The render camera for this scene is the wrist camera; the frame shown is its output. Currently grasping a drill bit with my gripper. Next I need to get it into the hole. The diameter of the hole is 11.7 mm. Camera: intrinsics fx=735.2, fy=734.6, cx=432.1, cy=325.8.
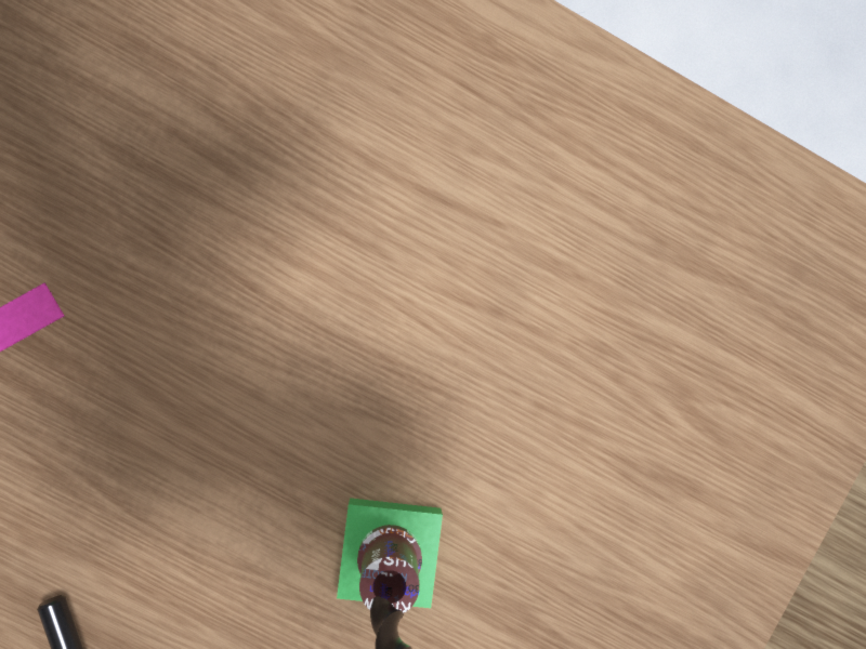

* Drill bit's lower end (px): (385, 608)
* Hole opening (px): (389, 586)
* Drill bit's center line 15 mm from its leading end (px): (389, 626)
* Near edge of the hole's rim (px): (389, 570)
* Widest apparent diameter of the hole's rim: 34 px
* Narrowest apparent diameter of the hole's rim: 33 px
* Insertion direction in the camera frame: [-0.06, -0.01, 1.00]
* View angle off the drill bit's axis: 21 deg
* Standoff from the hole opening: 20 mm
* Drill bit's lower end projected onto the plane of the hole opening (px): (386, 585)
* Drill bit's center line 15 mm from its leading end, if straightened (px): (385, 628)
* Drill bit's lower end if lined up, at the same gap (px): (389, 610)
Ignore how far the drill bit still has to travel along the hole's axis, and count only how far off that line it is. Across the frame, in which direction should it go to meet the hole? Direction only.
right
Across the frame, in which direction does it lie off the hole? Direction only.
left
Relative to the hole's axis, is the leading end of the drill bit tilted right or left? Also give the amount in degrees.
4 deg left
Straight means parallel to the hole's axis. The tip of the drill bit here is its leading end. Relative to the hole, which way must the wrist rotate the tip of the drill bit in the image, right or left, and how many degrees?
Right, 4 degrees
